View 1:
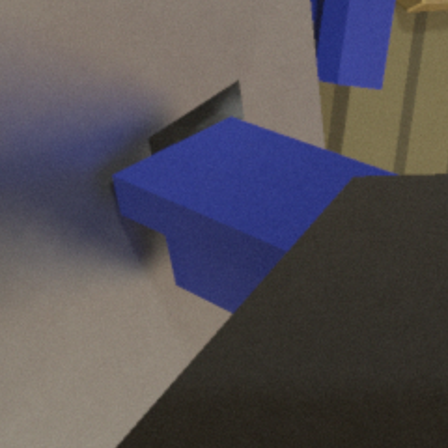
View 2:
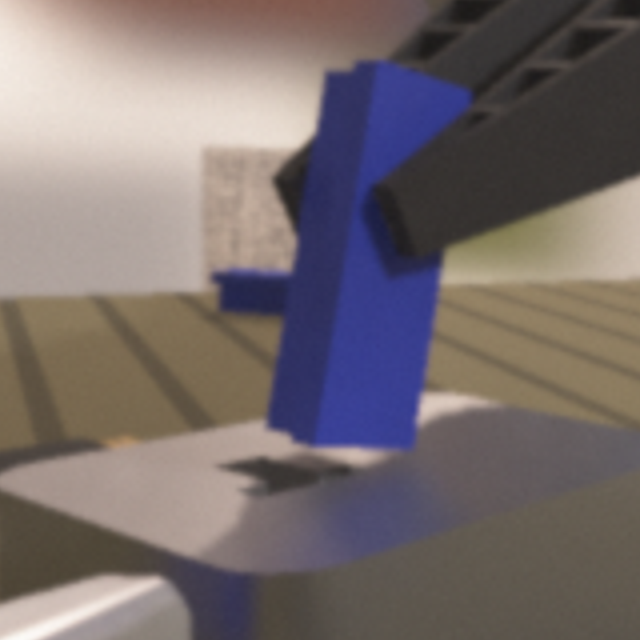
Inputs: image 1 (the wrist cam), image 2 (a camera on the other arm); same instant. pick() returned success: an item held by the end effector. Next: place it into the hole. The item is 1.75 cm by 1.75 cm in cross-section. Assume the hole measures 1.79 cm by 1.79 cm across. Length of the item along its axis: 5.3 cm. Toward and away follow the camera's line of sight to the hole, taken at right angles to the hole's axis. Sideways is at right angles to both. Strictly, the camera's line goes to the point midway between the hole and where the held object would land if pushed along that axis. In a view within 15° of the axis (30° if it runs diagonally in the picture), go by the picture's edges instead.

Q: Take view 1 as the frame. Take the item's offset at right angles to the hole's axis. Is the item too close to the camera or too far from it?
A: Too close
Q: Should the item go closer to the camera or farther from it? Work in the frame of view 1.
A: Farther
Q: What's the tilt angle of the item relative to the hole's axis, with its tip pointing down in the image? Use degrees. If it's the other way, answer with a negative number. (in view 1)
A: -7
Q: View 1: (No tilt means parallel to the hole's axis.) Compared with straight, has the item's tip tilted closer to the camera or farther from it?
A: Farther from the camera.
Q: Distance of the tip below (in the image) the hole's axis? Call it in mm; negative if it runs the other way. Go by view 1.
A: +5.1
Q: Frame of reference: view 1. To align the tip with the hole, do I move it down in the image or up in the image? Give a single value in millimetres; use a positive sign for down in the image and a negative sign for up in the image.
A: -5.1
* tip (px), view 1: (187, 210)
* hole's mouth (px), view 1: (207, 172)
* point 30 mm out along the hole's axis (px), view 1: (421, 221)
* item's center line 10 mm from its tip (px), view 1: (246, 235)
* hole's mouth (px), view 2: (276, 471)
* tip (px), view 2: (325, 439)
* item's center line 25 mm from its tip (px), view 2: (353, 266)
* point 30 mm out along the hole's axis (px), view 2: (276, 255)
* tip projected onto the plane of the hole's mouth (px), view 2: (325, 460)
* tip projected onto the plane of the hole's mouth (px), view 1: (166, 205)
